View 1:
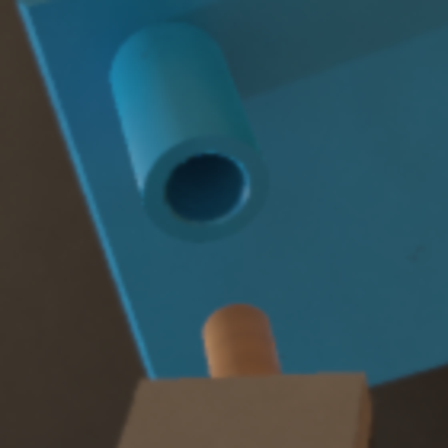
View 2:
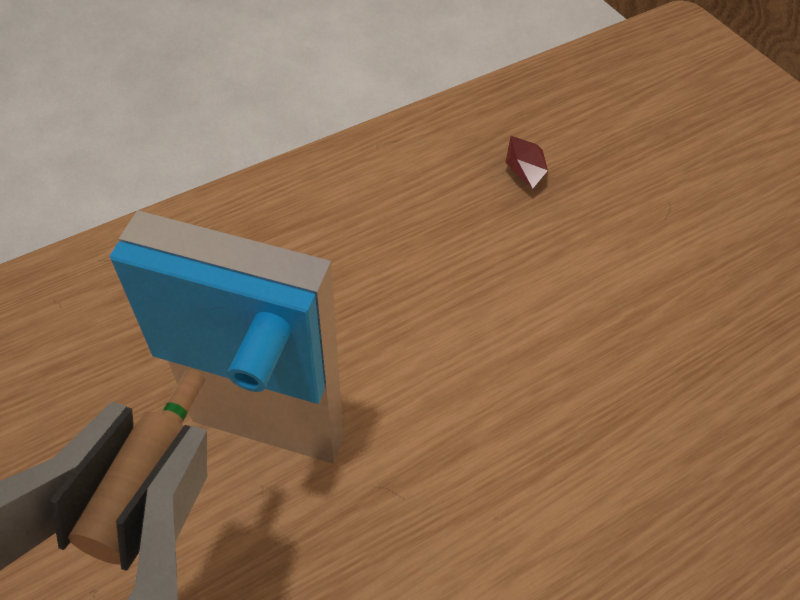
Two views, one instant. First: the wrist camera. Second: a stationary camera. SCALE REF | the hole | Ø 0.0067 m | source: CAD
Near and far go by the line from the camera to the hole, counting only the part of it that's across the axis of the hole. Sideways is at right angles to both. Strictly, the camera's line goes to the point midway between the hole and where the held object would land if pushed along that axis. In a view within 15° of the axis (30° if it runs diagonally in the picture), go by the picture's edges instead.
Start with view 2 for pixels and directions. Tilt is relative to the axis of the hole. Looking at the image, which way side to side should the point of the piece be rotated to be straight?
Left
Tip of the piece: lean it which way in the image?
Left
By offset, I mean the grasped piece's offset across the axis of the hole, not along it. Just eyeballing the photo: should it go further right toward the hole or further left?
It should go further right.
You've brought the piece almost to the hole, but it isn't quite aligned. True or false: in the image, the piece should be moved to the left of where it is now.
False
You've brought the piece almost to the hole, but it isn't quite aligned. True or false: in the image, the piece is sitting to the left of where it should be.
True
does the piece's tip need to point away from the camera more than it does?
no
